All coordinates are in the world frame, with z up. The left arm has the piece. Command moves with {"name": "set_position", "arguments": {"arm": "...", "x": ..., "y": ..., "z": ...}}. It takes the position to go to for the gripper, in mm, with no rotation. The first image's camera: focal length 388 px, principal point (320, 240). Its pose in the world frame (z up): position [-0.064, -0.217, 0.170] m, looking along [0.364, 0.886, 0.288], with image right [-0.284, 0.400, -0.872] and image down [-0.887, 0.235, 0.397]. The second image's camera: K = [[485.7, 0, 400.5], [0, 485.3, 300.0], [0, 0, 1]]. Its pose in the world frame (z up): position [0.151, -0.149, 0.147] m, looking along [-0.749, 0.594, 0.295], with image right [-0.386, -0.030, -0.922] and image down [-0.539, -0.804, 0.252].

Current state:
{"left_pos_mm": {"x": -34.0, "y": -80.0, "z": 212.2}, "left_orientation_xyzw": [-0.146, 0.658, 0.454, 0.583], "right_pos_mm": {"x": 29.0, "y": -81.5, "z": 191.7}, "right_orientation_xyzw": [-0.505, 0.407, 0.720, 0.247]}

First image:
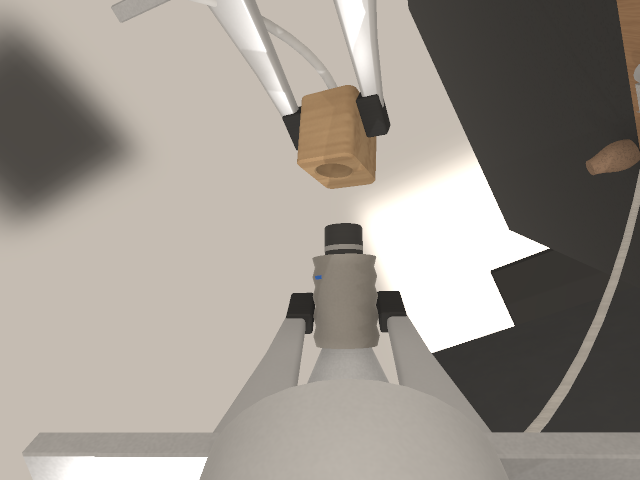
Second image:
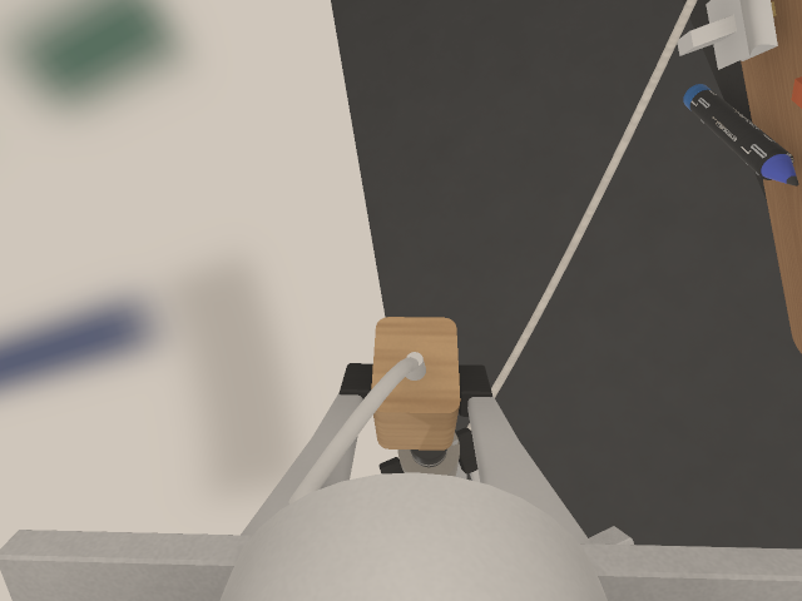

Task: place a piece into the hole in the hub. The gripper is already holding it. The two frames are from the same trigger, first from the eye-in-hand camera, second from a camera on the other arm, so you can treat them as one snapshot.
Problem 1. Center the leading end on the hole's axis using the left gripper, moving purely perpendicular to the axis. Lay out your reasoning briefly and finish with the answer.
Now at {"x": -34.0, "y": -80.0, "z": 212.2}
Move by {"x": 1.8, "y": 0.6, "z": 4.7}
x: -34.0 + 1.8 = -32.2
y: -80.0 + 0.6 = -79.4
z: 212.2 + 4.7 = 216.9
Answer: {"name": "set_position", "arguments": {"arm": "left", "x": -32.2, "y": -79.4, "z": 216.9}}

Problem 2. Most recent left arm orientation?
[-0.146, 0.658, 0.454, 0.583]

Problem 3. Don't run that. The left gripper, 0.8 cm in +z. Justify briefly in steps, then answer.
Now at {"x": -34.0, "y": -80.0, "z": 212.2}
Move by {"x": 0.0, "y": 0.0, "z": 8.0}
x: -34.0 + 0.0 = -34.0
y: -80.0 + 0.0 = -80.0
z: 212.2 + 8.0 = 220.2
Answer: {"name": "set_position", "arguments": {"arm": "left", "x": -34.0, "y": -80.0, "z": 220.2}}
